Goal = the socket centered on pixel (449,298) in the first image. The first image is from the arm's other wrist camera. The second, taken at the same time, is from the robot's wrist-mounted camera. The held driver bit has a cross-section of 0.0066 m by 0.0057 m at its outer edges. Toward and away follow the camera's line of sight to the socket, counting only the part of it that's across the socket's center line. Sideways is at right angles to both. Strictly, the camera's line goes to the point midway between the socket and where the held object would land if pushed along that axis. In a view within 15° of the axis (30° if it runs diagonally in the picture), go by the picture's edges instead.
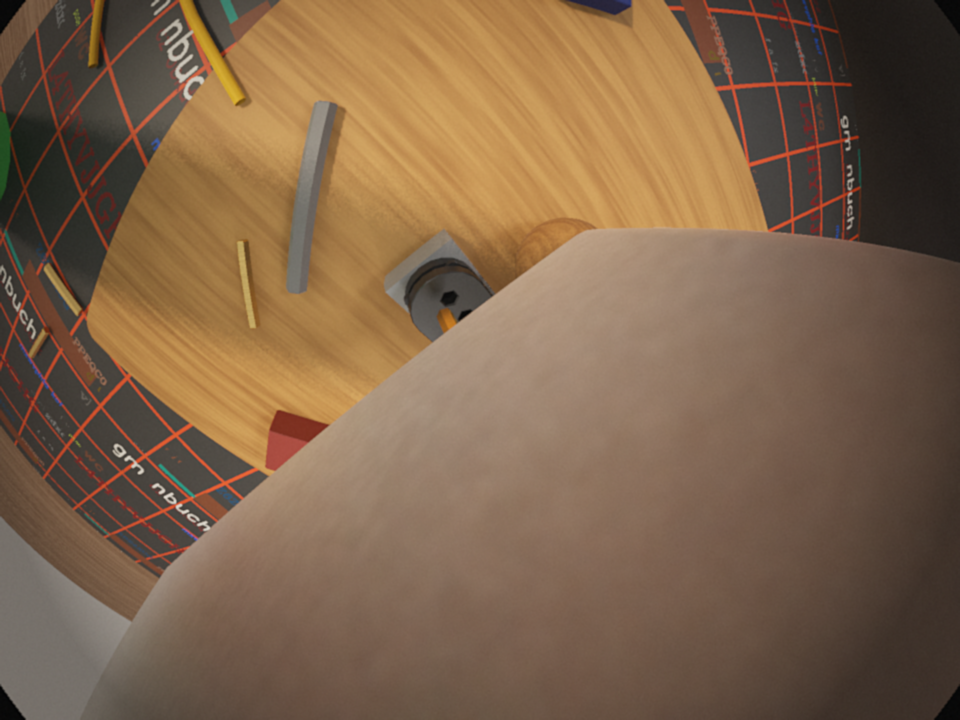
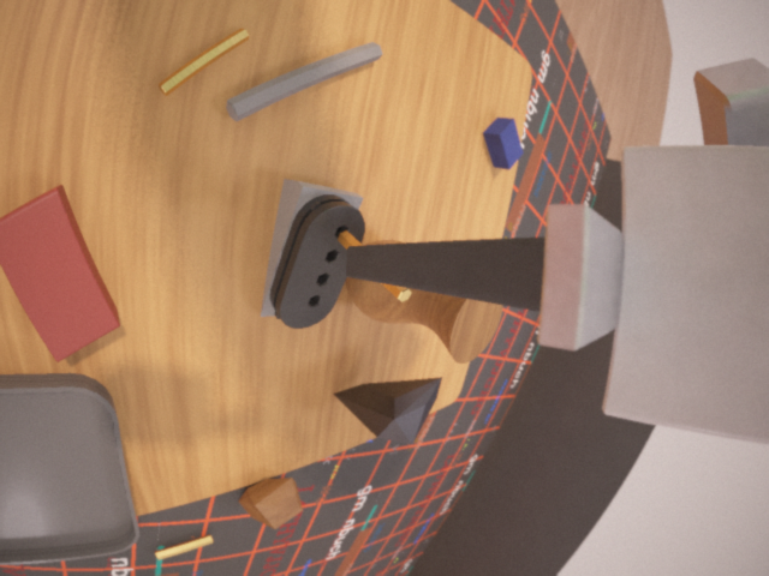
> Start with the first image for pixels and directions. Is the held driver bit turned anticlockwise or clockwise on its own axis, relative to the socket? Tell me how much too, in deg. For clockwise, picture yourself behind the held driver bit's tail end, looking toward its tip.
0 deg
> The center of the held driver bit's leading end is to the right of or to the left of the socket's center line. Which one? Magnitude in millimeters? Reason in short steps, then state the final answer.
Tip at [444, 314], socket at [449, 298]
Gap along the axis ≈ 7.4 mm
Pushed straight in, it lands at [439, 303]
Its miss has a component of 11.5 px to the left
Scale that way ≈ 2.46 px/mm
Offset = 11.5 / 2.46 = 4.7 mm
Final answer: Left, 4.7 mm
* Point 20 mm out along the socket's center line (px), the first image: [464, 327]
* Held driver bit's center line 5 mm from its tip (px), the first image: [447, 321]
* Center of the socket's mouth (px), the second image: [342, 232]
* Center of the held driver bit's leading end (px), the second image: [343, 237]
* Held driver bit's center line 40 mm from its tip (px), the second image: [398, 289]
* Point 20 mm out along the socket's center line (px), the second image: [365, 254]
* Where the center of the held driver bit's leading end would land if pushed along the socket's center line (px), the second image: [335, 229]
